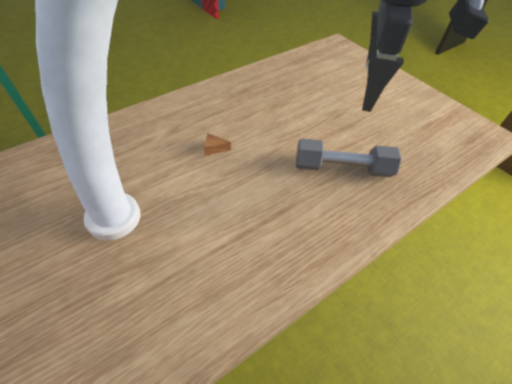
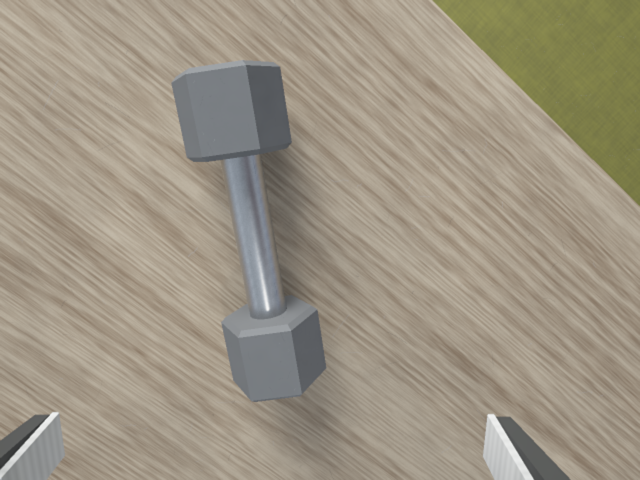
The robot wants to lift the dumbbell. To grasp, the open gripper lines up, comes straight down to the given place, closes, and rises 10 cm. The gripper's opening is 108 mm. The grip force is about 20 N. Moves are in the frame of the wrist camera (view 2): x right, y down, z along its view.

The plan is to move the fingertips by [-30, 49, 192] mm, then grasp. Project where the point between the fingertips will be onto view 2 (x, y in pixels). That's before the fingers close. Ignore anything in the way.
[258, 387]

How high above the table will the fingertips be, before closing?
29 mm

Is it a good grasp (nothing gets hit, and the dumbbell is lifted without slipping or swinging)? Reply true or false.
false

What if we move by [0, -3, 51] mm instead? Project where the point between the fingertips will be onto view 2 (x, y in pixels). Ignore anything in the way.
[288, 369]

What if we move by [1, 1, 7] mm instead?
[280, 427]

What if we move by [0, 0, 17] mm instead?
[280, 409]
